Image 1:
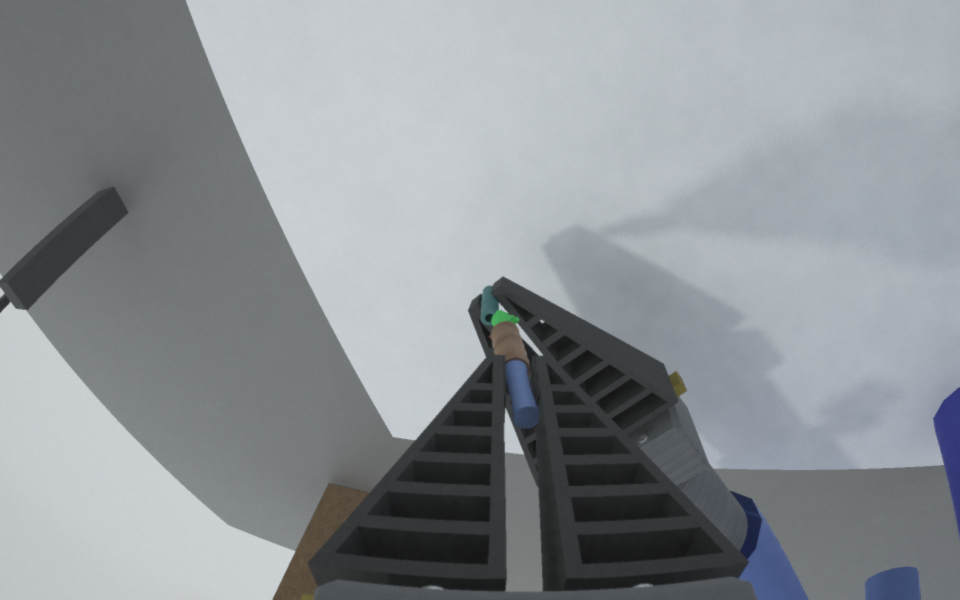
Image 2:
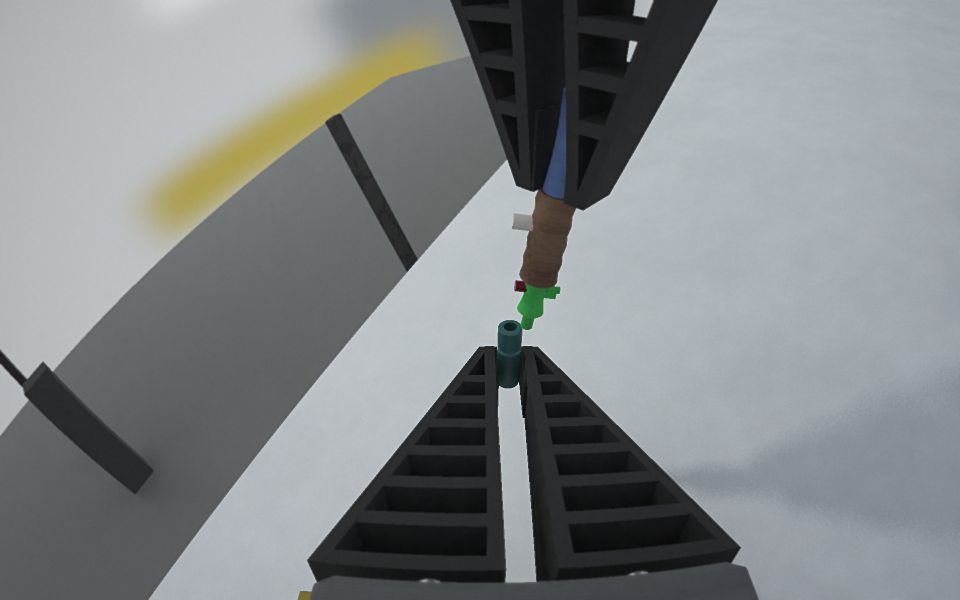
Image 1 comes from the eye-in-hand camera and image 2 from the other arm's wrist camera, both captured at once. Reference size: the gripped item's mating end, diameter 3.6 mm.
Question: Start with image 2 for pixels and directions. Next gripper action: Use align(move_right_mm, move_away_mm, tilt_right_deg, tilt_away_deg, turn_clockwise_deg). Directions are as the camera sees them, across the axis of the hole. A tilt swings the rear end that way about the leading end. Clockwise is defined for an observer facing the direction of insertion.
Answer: align(-4.7, 0.3, -8, 0, 0)
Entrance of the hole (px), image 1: (489, 318)
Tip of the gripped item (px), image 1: (499, 313)
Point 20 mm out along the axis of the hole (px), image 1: (489, 344)
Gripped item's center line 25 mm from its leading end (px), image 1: (507, 343)
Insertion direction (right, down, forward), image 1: [0.03, -0.46, 0.89]
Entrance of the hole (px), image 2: (510, 326)
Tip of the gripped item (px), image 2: (526, 326)
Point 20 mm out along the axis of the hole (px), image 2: (512, 270)
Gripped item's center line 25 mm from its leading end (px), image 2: (543, 255)
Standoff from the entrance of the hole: 1 mm
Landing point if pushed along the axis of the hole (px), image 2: (526, 328)
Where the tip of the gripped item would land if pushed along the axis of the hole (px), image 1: (499, 312)
